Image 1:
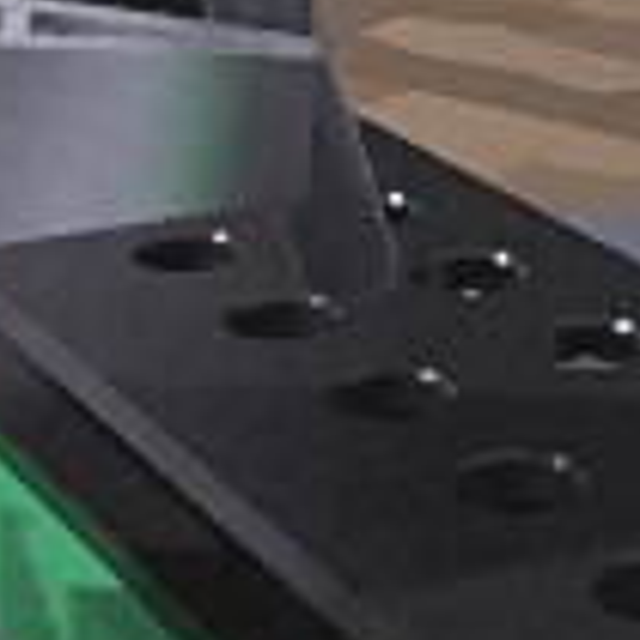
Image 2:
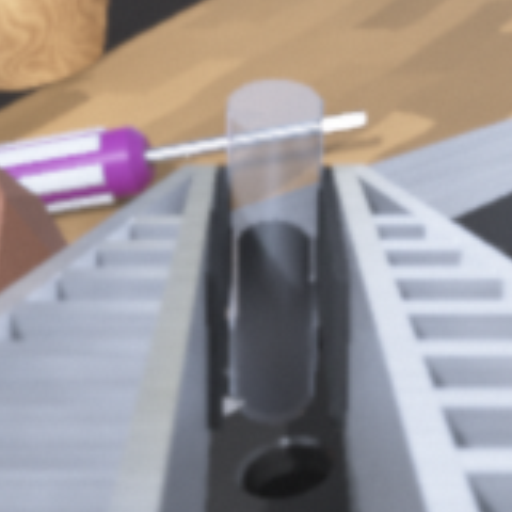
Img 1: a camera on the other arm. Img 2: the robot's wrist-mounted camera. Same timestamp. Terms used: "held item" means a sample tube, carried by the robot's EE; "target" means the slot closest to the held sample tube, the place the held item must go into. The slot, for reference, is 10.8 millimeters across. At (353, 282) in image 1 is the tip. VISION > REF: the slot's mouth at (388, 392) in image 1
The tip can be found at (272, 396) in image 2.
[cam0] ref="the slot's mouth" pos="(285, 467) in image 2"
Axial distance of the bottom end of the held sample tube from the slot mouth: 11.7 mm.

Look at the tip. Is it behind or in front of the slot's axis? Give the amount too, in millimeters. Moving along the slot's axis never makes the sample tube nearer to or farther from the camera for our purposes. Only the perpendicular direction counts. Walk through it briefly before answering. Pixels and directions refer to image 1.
Image 1: tip at (353, 282), slot at (388, 392)
Image 2: tip at (272, 396), slot at (285, 467)
Let g be the gap along the axis, d the offset away from image 1's camera, and s the offset to the right in image 1
s ≈ -2.9 mm
In image 1 it looks 10.2 mm out along the axis: 0.91 g + 0.42 d = 10.2
In image 2 it looks 0.7 mm across the axis (right is positive): -0.99 d + 0.16 s = 0.7
Solving: g = 11.8 mm, d = -1.2 mm
So: 1.2 mm in front
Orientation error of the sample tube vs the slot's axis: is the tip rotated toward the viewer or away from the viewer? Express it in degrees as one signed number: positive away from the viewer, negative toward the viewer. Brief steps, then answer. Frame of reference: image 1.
If it were straight, the sample tube would be seen about 68° from end-on
It's seen about 56° from end-on
Its top leans 68 - 56 = 12° toward the viewer, so its tip points away from the viewer
So: 12
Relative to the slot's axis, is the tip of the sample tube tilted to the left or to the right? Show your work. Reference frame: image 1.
Tip at (353, 282)
20 mm back along its center line: (292, 102)
If it were straight, that would be at (344, 74)
The difference has a component of 52.3 px to the left
At about 11.48 px/mm, that's 52.3 / 11.48 = 4.6 mm
Its top leans asin(4.6 / 20) = 13° that way, so its tip points to the right
So: right
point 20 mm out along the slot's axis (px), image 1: (381, 192)
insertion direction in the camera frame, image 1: [0.06, 0.93, 0.36]
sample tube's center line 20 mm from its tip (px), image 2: (274, 260)
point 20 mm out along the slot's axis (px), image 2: (247, 322)
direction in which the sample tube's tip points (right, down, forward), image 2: [0.00, 0.77, 0.64]
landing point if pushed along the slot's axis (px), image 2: (294, 480)
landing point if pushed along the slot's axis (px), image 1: (358, 398)
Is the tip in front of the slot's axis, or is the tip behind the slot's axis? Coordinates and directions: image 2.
in front
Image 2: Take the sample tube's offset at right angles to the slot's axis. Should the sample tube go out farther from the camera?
Yes
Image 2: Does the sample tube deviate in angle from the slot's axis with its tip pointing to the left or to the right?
left
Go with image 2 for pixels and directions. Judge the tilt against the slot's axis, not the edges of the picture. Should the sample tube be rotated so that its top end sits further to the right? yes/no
no
